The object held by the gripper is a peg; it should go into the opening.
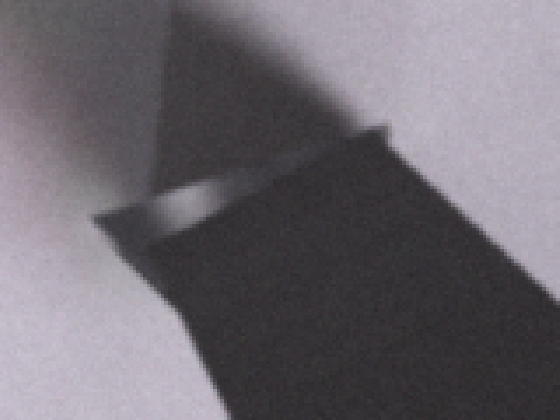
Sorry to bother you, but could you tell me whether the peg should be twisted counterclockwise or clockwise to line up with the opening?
Clockwise

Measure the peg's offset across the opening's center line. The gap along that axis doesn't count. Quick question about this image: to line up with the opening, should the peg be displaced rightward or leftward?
It should be displaced leftward.

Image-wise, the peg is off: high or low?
High

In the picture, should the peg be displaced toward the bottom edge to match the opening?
Yes
